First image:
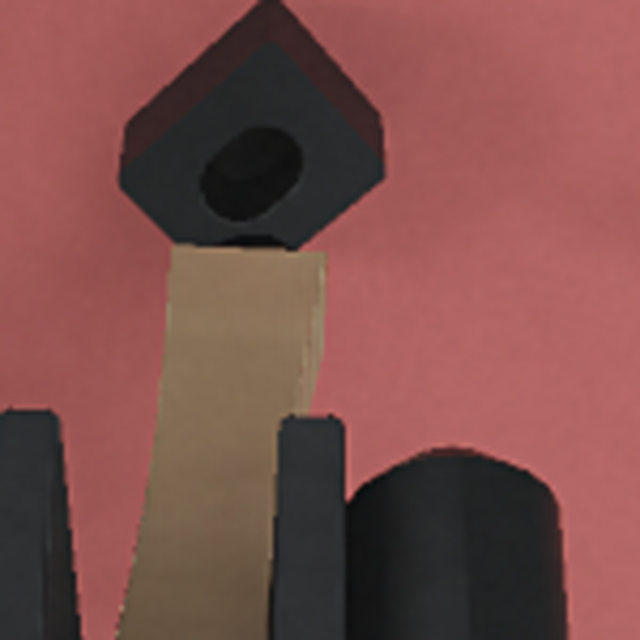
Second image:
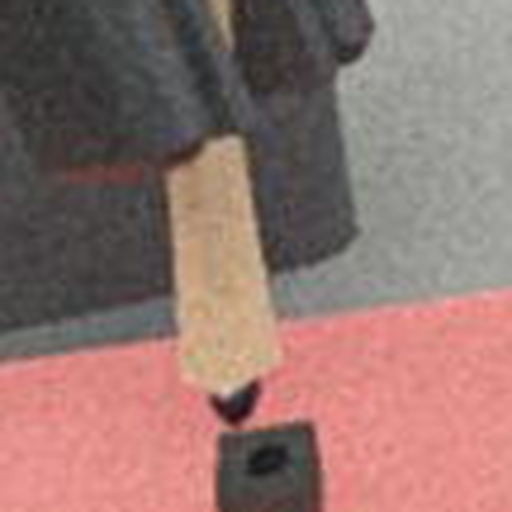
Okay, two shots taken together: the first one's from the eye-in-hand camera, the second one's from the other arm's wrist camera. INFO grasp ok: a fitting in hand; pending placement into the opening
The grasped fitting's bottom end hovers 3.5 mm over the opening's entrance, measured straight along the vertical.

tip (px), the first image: (255, 253)
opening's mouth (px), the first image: (251, 176)
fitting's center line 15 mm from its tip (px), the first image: (230, 417)
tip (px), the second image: (238, 419)
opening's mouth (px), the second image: (265, 459)
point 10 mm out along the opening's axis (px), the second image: (247, 360)
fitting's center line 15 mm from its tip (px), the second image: (218, 264)
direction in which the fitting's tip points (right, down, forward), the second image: [0.06, 0.94, 0.34]
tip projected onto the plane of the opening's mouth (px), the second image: (244, 454)
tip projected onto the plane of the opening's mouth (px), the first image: (256, 219)

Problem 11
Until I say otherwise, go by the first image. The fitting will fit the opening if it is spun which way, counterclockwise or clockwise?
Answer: counterclockwise

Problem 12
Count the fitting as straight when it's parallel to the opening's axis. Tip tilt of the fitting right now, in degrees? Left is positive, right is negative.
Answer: -4°

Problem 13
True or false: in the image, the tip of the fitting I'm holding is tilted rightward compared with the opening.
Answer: True

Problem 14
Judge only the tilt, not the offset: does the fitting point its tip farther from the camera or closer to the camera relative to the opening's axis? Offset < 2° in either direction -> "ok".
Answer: ok

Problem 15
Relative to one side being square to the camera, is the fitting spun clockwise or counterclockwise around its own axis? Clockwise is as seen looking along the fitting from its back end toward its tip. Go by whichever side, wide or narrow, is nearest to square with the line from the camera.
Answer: counterclockwise

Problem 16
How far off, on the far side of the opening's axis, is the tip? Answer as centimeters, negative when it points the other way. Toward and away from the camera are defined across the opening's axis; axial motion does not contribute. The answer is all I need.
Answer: +0.22

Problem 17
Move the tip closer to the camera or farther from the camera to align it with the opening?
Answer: closer
